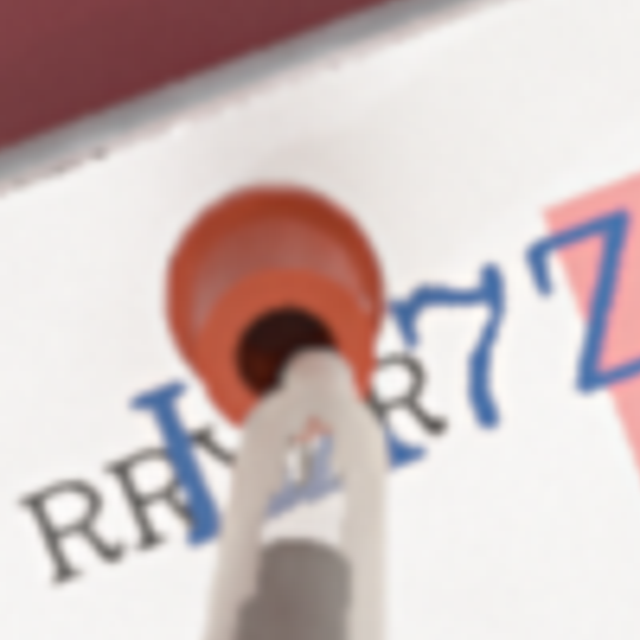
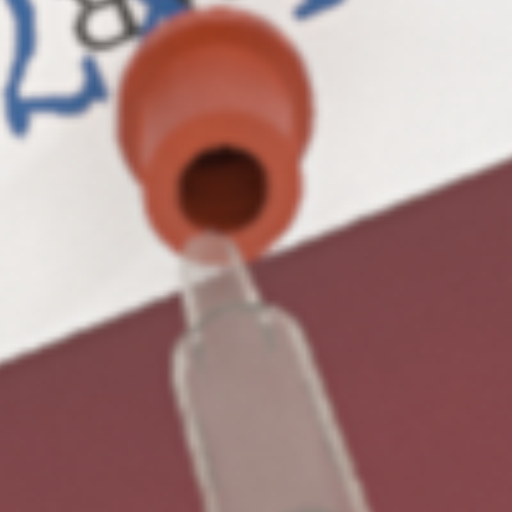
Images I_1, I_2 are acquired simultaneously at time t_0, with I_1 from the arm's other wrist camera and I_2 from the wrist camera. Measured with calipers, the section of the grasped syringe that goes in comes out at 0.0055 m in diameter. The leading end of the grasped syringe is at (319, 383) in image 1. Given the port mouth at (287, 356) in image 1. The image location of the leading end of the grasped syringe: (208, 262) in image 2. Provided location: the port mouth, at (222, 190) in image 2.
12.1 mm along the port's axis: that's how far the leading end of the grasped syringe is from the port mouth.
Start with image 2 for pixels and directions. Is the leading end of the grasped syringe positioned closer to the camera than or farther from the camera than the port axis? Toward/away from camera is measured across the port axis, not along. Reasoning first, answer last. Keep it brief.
Image 2: tip at (208, 262), port at (222, 190)
Image 1: tip at (319, 383), port at (287, 356)
Let g be the gap along the axis, d the offset away from image 2's camera, and s the offset to the right in image 2
s ≈ -1.6 mm
In image 2 it looks 5.0 mm out along the axis: 0.34 g + 0.94 d + 0.01 s = 5.0
In image 1 it looks 2.1 mm out along the axis: 0.25 g - 0.97 d - 0.09 s = 2.1
Solving: g = 11.9 mm, d = 1.0 mm
Answer: Farther
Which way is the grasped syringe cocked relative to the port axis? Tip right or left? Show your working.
Tip at (208, 262)
30 mm back along its center line: (262, 436)
If it were straight, that would be at (224, 434)
The difference has a component of 37.7 px right
At about 15.73 px/mm, that's 37.7 / 15.73 = 2.4 mm
Its back end leans asin(2.4 / 30) = 5° that way, so its tip points left
Answer: Left
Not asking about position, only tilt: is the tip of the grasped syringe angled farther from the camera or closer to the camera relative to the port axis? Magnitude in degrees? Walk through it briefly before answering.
Tip at (208, 262)
30 mm back along its center line: (262, 436)
If it were straight, that would be at (224, 434)
The difference has a component of 7.3 px farther from the camera
At about 14.22 px/mm, that's 7.3 / 14.22 = 0.5 mm
Its back end leans asin(0.5 / 30) = 1° that way, so its tip points closer to the camera
Answer: Closer, 1°
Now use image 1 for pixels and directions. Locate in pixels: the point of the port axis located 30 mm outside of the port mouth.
(311, 477)
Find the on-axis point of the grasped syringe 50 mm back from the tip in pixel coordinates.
(295, 623)
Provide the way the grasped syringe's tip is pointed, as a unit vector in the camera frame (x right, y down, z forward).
[-0.02, -0.18, 0.98]
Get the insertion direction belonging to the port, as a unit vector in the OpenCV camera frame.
[-0.10, -0.19, 0.98]
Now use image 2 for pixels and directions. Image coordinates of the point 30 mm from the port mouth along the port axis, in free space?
(239, 342)
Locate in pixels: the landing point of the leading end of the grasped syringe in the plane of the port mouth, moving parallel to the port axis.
(203, 205)
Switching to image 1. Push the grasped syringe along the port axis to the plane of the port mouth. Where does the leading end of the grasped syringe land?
(308, 339)
